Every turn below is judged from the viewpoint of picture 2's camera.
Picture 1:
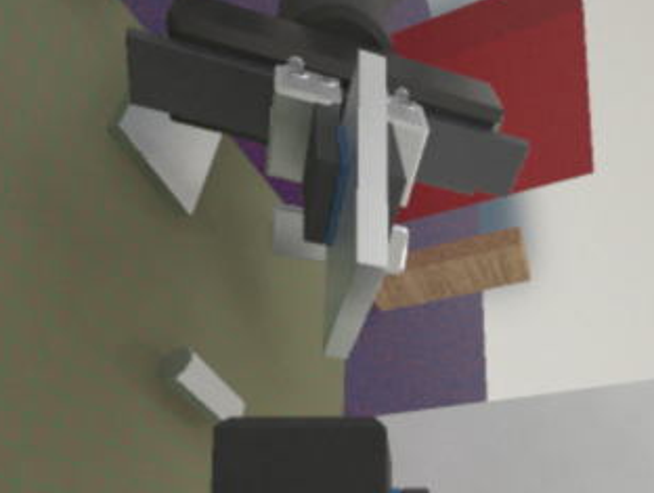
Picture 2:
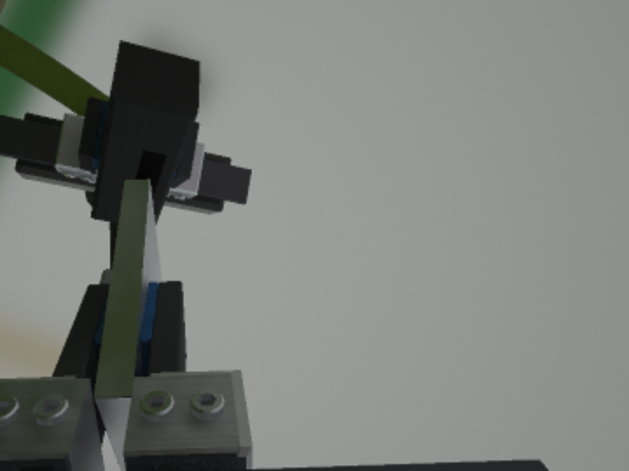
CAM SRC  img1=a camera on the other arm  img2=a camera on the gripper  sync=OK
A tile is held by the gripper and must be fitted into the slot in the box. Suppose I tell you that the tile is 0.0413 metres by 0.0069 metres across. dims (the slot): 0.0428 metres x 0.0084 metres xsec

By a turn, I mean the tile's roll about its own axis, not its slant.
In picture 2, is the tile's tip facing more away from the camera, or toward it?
Away
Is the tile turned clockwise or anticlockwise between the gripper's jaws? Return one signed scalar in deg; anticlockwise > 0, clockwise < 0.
0.0
